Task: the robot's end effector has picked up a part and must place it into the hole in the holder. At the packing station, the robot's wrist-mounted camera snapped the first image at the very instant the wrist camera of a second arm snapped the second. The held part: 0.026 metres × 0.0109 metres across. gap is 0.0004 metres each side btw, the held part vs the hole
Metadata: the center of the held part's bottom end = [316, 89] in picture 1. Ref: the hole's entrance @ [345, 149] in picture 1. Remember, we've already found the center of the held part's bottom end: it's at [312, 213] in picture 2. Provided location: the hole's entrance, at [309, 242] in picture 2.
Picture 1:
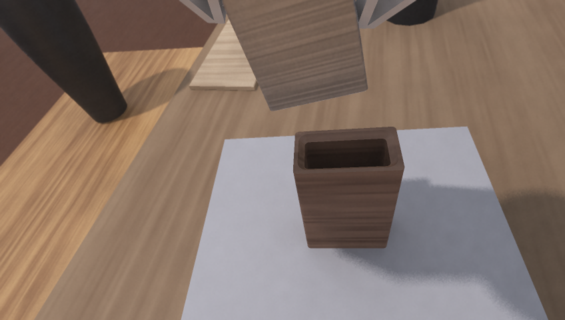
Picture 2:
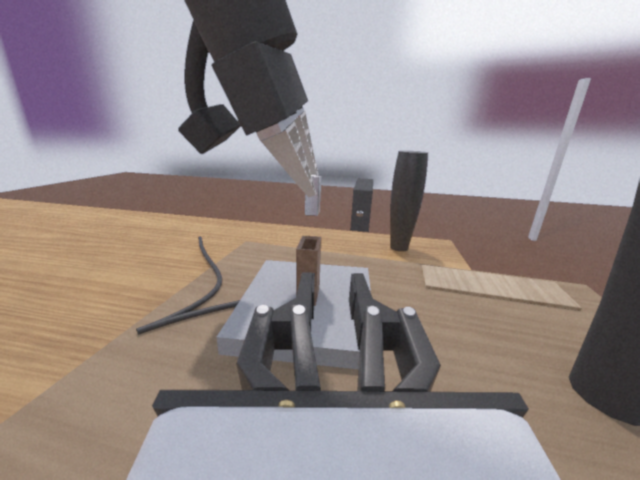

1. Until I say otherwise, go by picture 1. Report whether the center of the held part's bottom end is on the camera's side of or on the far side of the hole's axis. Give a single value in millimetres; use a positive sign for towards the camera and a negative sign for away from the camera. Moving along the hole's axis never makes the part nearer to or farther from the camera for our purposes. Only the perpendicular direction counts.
-1.0
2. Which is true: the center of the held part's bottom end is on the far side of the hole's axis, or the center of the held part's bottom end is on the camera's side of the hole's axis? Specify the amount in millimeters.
Far side, 1.0 mm
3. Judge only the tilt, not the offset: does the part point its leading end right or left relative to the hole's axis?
Right
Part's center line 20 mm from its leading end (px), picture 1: [296, 20]
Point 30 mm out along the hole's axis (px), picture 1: [346, 70]
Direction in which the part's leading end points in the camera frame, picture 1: [0.30, 0.62, 0.73]
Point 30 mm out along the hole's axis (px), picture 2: [310, 209]
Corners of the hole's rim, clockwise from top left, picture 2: [305, 236], [317, 237], [314, 248], [300, 247]
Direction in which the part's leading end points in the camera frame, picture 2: [-0.05, 0.98, 0.21]
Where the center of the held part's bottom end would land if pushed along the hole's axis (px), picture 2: [311, 239]
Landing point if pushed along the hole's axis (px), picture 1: [321, 148]
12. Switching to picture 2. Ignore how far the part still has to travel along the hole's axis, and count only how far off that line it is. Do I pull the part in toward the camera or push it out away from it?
Pull it in toward the camera, 7.5 mm.
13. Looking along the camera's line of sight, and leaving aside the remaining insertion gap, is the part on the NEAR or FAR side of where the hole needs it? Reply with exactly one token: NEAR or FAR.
FAR
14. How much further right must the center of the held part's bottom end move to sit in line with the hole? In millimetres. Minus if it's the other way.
-2.0
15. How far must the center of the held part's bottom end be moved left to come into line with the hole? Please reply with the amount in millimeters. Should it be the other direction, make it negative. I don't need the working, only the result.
2.0
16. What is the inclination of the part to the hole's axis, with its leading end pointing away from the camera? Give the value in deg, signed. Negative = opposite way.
-9.3
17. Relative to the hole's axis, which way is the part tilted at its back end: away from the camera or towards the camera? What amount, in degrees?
Away, 9.3 deg
